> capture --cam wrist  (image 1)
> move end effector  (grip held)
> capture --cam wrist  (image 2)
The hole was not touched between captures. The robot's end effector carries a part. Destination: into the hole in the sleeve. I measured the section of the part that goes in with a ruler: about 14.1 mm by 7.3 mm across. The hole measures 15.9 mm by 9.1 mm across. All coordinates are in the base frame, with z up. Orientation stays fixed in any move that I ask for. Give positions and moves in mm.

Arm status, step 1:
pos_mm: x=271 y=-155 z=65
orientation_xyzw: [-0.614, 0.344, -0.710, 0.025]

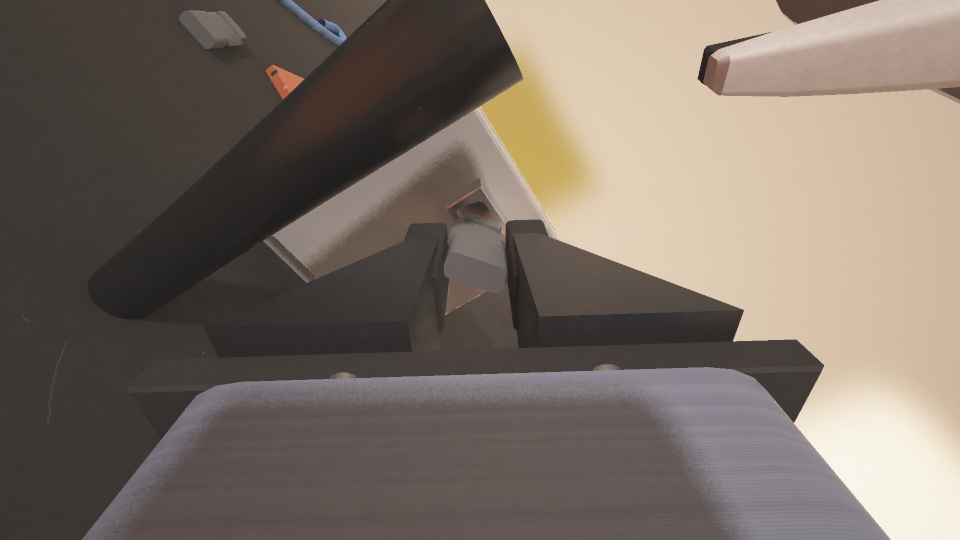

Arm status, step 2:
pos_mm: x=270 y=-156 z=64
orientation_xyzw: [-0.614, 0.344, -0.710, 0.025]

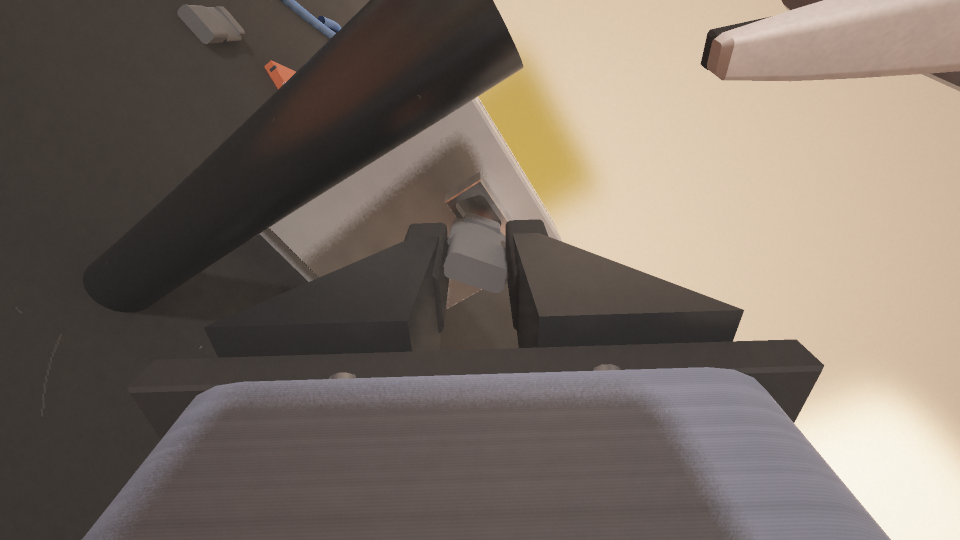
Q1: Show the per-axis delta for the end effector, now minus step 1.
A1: x=-1 y=-1 z=-1
